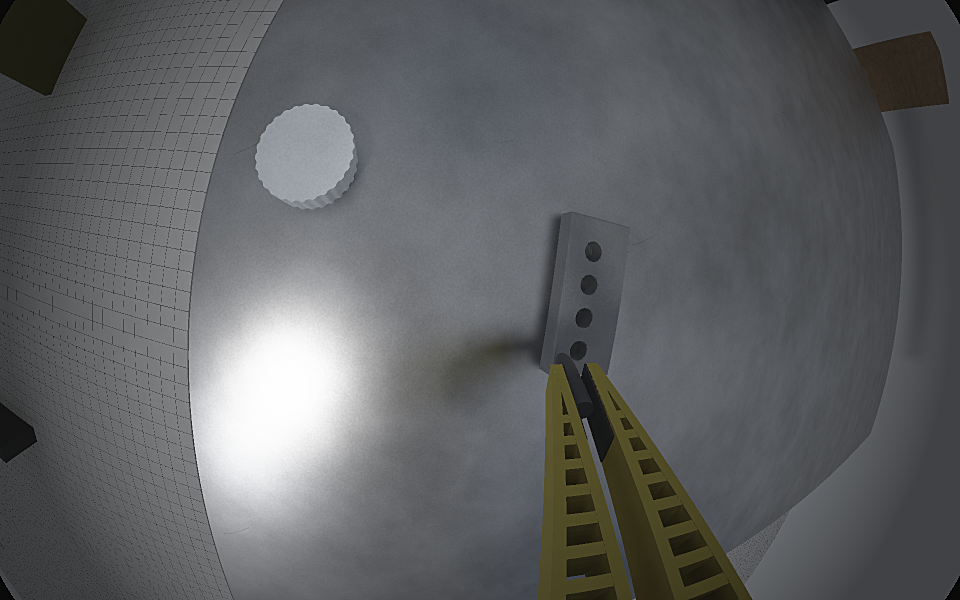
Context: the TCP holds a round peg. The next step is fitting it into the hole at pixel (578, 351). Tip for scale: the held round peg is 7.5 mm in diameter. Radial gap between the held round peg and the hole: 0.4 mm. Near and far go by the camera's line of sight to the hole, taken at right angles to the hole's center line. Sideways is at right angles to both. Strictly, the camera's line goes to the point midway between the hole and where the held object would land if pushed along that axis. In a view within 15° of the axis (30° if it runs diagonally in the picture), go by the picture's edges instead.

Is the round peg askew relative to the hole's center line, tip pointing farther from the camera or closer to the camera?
farther
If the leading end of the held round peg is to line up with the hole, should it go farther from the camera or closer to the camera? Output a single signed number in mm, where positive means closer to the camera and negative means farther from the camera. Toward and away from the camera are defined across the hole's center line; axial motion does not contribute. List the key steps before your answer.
Tip at [561, 357], hole at [578, 351]
Gap along the axis ≈ 2.1 mm
Pushed straight in, it lands at [559, 356]
Its miss has a component of 15.3 px closer to the camera
Scale that way ≈ 1.99 px/mm
Offset = 15.3 / 1.99 = 7.7 mm
Answer: -7.7
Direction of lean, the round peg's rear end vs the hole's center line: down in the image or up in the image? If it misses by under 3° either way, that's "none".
down
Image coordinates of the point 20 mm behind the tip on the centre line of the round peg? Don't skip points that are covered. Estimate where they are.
[574, 388]
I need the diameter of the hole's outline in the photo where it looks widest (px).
20
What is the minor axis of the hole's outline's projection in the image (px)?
16
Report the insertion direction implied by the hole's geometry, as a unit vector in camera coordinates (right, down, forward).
[-0.27, -0.11, 0.96]
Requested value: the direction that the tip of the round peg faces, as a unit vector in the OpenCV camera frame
[-0.02, -0.39, 0.92]
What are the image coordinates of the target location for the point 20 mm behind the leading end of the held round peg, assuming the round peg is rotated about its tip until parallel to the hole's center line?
[588, 372]
